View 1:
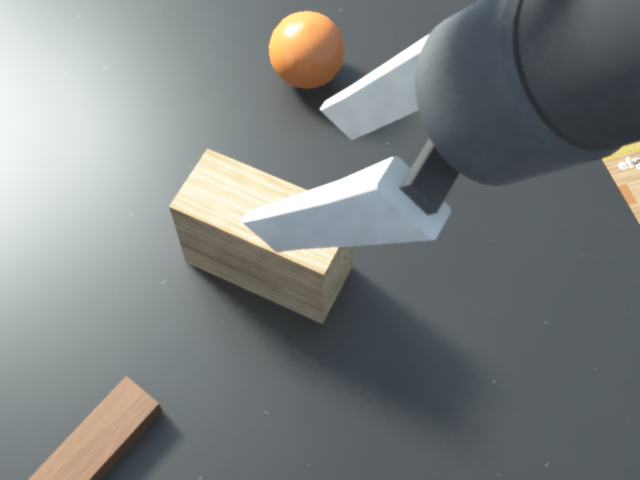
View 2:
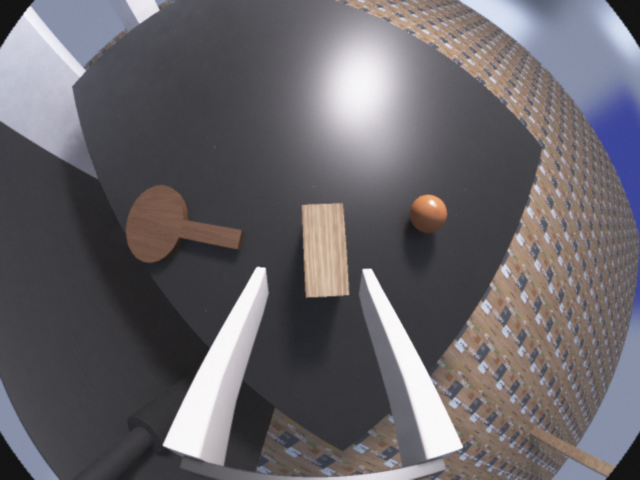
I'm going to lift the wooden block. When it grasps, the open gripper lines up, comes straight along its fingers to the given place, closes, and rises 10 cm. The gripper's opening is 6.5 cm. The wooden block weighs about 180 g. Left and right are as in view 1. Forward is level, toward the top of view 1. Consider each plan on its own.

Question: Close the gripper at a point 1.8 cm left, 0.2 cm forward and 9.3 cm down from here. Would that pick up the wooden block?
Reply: No

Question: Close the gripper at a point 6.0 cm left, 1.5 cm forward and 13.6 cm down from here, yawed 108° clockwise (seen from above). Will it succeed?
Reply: No.

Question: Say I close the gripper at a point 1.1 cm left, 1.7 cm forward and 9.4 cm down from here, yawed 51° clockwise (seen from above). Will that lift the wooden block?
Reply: No
